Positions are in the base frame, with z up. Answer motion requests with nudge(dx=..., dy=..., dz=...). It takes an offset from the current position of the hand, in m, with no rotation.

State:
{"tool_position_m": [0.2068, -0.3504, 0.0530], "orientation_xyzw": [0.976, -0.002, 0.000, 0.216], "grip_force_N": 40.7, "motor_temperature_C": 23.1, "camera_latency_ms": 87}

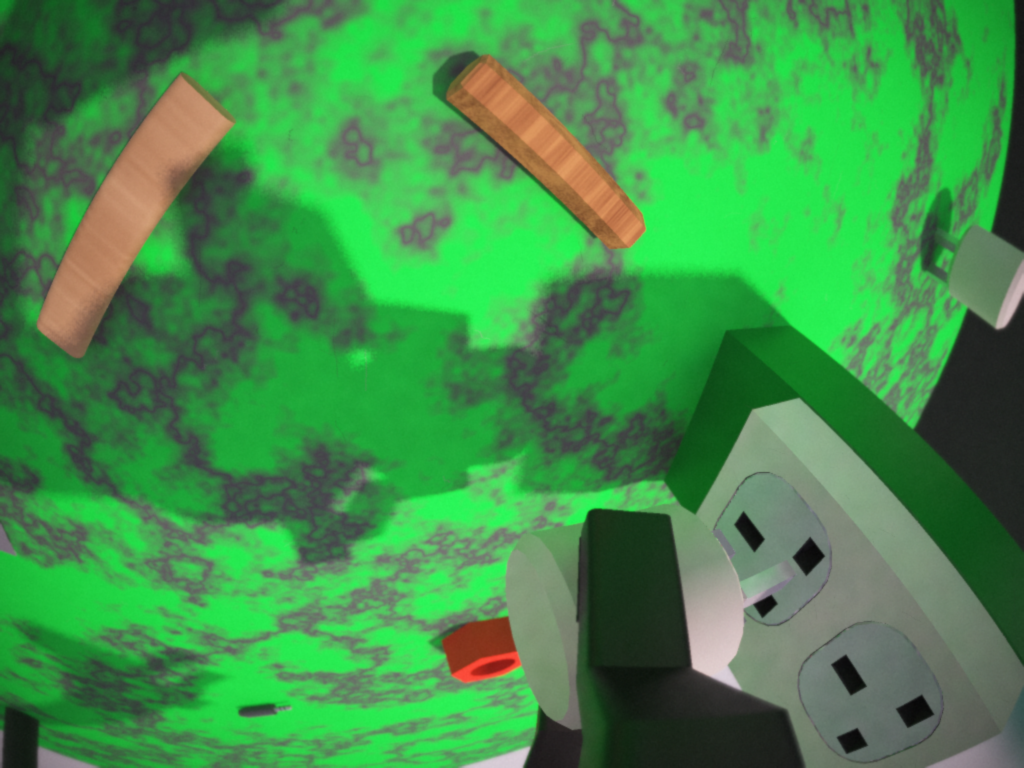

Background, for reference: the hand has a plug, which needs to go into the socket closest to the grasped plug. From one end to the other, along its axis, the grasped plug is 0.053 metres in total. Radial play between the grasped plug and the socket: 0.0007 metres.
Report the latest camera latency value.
87 ms
